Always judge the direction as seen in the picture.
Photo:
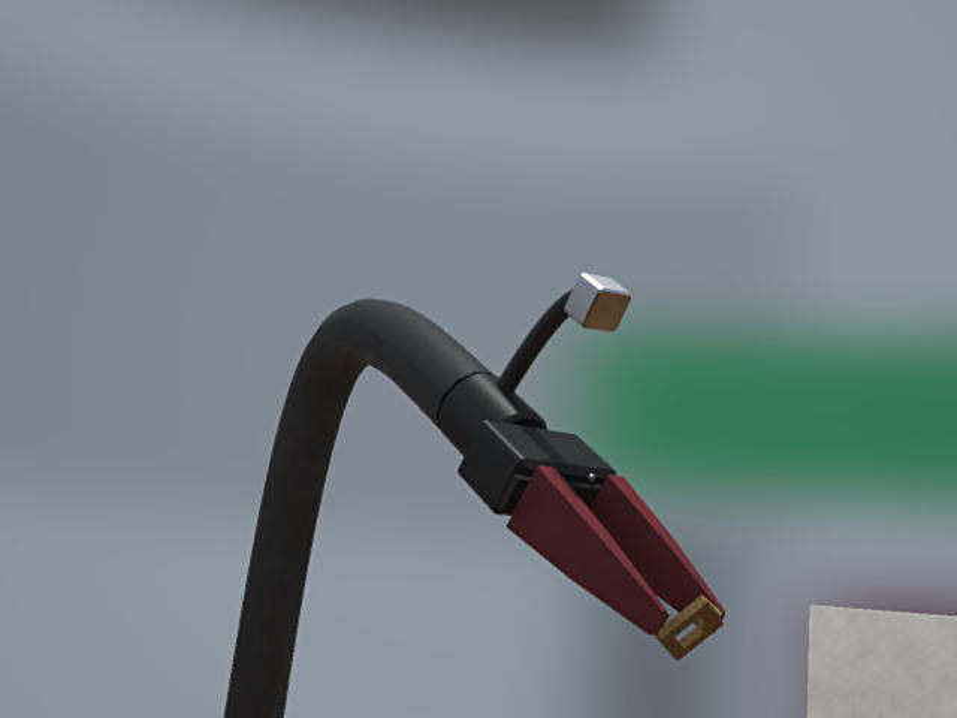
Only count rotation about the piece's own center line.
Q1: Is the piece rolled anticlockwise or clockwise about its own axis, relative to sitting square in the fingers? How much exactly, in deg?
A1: 29.0 deg clockwise
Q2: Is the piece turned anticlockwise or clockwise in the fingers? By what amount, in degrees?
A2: 29.0 deg clockwise
